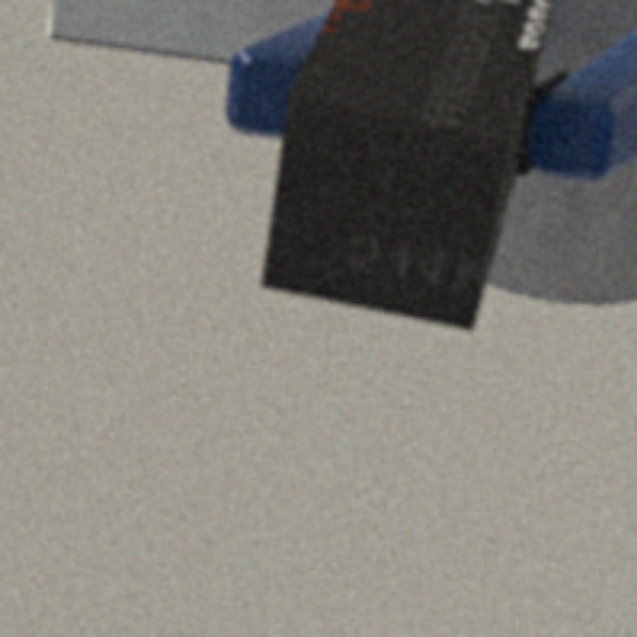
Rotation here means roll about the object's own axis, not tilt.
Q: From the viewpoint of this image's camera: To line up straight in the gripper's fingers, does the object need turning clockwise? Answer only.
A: No

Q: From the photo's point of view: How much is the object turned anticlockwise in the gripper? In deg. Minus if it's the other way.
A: -6
